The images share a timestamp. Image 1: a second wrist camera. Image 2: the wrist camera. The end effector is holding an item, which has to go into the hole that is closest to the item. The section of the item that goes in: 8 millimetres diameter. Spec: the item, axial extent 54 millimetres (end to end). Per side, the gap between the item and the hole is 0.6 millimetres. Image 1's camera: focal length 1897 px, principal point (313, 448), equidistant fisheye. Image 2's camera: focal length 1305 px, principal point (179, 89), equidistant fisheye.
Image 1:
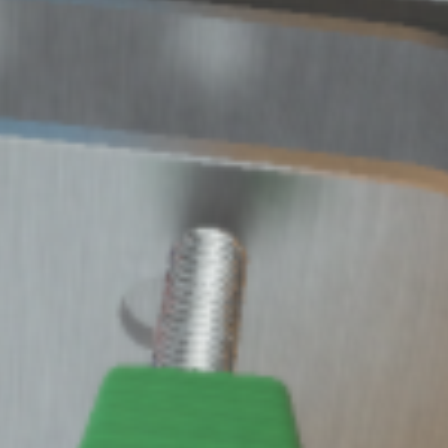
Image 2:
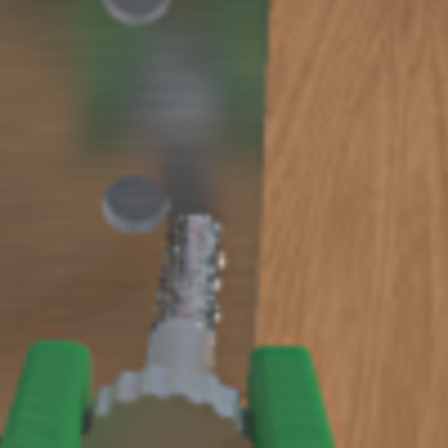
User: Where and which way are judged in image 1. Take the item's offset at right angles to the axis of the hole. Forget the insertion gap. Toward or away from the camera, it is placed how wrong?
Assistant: Too much toward the camera
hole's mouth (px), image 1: (164, 314)
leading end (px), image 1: (208, 259)
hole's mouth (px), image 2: (135, 205)
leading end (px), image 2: (194, 238)
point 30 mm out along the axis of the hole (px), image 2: (127, 311)
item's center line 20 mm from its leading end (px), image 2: (186, 308)
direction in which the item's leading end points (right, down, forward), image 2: [0.07, -0.35, 0.94]
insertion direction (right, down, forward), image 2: [0.00, -0.35, 0.94]
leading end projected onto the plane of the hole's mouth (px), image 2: (194, 231)
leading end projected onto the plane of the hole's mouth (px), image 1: (210, 247)
